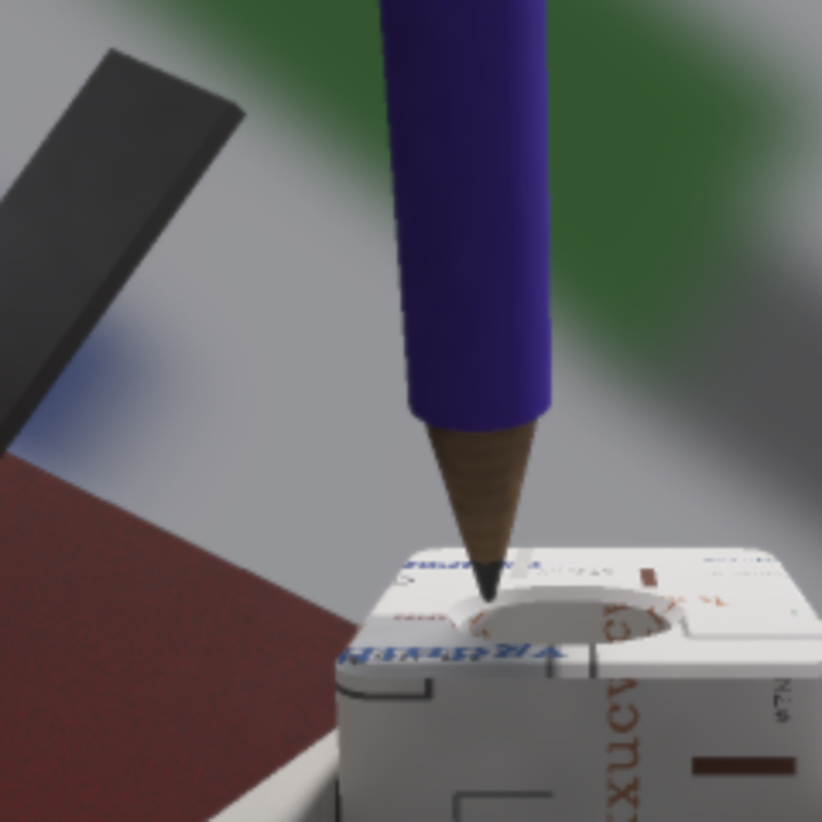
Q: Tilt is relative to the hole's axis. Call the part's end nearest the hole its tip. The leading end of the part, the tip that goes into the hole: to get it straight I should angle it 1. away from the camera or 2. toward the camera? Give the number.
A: 2
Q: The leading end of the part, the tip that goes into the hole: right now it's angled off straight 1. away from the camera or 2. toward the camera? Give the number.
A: 1
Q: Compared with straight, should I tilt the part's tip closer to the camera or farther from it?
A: Closer to the camera.
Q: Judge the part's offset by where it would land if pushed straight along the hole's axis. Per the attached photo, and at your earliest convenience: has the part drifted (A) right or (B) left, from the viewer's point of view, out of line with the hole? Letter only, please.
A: B
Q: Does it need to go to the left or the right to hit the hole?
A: right
